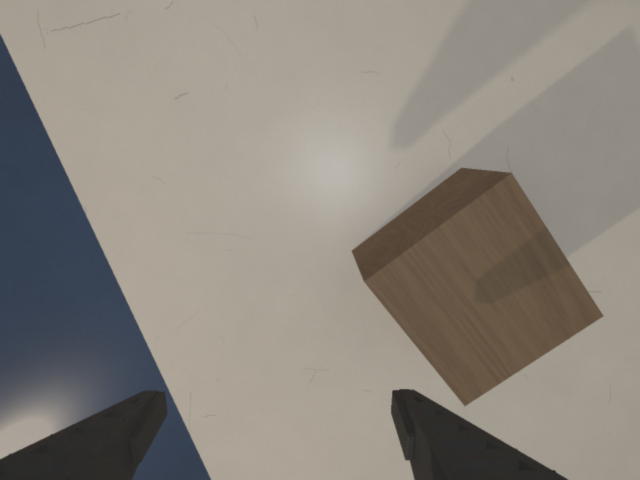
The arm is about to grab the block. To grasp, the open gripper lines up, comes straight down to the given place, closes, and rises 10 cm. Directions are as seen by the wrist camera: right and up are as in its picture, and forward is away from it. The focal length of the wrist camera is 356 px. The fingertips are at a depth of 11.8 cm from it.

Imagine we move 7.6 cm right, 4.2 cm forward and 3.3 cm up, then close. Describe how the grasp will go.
A finger hits the block on the way in.
